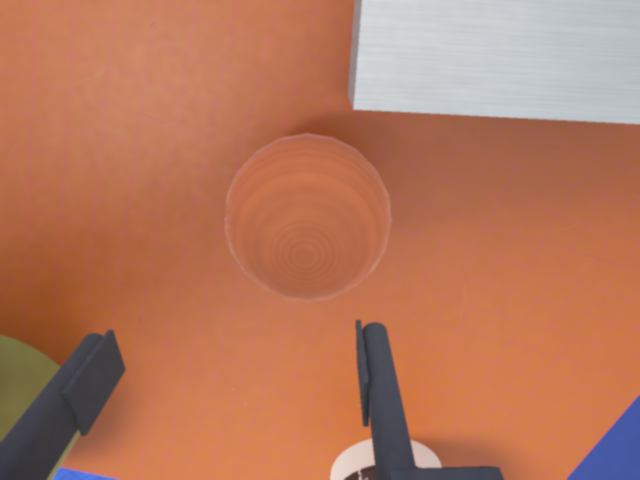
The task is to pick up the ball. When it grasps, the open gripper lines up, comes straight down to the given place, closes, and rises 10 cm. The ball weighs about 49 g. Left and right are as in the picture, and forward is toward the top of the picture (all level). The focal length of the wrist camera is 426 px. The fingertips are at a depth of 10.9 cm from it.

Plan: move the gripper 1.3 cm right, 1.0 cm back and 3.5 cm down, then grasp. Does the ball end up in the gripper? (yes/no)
no
